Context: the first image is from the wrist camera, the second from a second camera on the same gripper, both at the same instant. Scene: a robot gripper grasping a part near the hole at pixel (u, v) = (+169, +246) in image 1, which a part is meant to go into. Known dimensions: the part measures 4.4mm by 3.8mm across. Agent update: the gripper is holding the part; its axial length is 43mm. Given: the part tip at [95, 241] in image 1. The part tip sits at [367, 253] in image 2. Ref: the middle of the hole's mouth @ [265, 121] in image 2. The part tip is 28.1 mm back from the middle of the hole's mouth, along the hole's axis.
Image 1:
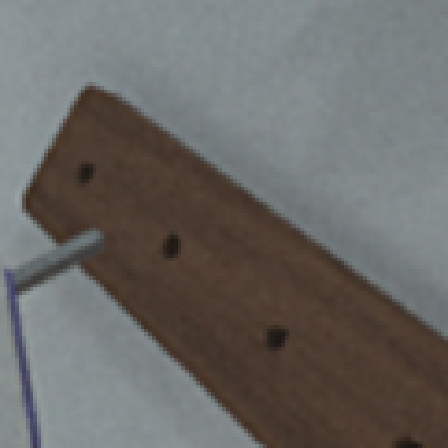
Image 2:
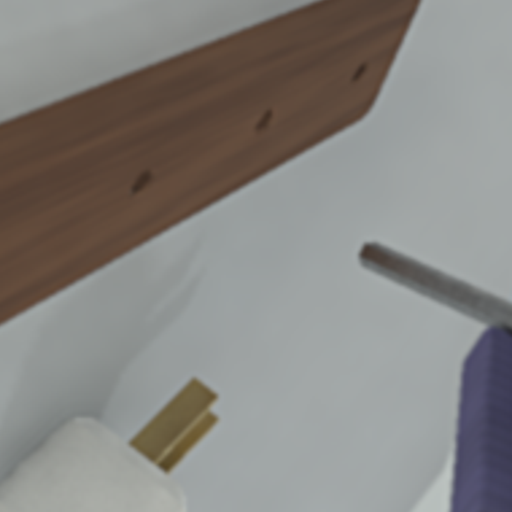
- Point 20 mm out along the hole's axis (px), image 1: [92, 222]
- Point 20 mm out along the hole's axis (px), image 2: [363, 194]
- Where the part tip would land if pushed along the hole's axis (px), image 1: [207, 274]
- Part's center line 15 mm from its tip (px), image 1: [30, 275]

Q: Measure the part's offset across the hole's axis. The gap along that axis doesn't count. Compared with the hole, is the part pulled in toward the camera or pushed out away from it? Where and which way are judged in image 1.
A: Pulled in
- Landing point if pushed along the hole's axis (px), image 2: [223, 145]
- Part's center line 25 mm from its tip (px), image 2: [486, 308]

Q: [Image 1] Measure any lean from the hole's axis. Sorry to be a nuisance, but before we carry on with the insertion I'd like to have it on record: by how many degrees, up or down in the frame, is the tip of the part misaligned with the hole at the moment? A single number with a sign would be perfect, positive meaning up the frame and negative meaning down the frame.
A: +31°

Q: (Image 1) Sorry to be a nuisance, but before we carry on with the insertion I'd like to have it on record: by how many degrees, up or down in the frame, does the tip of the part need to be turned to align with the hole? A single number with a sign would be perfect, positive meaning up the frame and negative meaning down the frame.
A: -31°

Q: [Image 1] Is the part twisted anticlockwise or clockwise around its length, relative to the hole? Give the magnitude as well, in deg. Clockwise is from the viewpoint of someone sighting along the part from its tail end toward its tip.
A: Can't tell exactly from this view: somewhere between 34 deg clockwise and 2 deg anticlockwise. I'd look again from closer, or from another side.
